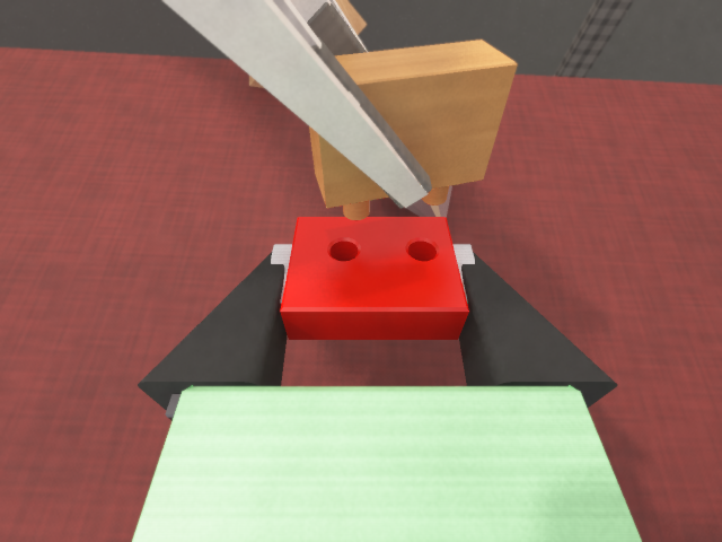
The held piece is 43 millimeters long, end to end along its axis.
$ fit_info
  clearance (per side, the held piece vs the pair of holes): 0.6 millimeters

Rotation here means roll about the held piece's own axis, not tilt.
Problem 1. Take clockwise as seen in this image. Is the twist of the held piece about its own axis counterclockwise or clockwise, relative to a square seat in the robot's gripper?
counterclockwise

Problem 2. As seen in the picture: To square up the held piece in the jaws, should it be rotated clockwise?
yes

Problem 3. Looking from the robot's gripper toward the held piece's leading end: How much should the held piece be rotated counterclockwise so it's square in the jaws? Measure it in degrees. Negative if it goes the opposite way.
-15.5

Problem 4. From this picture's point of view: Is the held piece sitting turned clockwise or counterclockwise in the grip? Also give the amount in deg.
15.5 degrees counterclockwise
